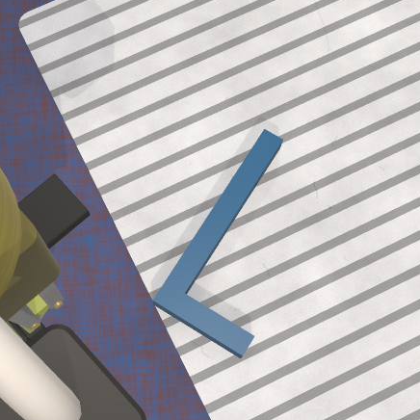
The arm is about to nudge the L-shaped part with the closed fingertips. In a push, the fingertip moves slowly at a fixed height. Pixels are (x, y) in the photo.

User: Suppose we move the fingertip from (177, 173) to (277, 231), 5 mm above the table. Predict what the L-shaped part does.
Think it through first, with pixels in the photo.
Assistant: In the photo, it goes mostly right.
The center of mass is at (217, 248).
The push's line passes above the center of mass.
Pushing right, above the center of mass, turns it clockwise.
Answer: It slides, and turns clockwise by about 40° (seen from above).
